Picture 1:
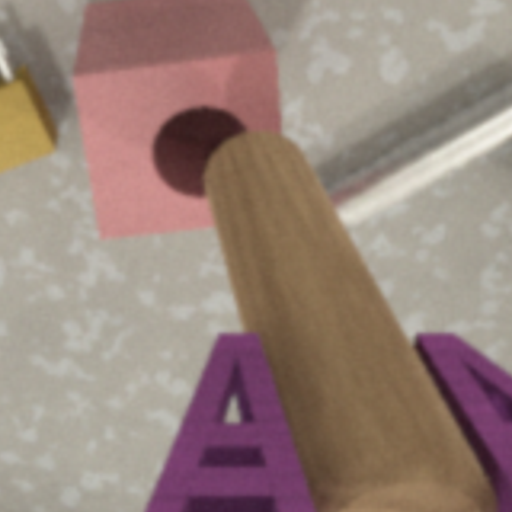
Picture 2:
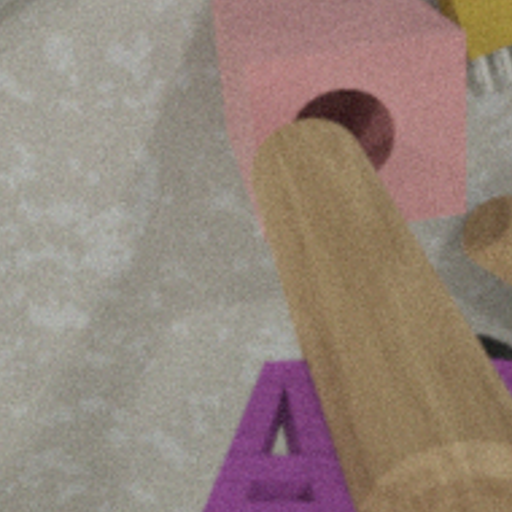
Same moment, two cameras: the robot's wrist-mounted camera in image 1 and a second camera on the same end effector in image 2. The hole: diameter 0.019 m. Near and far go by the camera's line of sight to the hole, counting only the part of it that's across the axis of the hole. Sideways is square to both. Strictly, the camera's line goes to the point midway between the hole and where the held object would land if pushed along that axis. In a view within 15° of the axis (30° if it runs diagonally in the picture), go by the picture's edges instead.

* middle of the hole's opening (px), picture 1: (202, 153)
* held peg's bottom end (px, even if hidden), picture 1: (254, 174)
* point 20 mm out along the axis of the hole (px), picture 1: (213, 205)
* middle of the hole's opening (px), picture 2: (341, 139)
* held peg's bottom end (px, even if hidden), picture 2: (305, 166)
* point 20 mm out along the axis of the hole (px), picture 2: (375, 192)
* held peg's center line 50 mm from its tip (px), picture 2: (392, 364)
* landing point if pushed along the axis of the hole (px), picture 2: (293, 143)
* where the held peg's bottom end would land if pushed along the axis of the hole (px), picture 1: (247, 151)

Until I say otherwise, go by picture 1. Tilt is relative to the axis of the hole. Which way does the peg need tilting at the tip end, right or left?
Right

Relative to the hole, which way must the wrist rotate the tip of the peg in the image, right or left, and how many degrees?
Right, 2 degrees
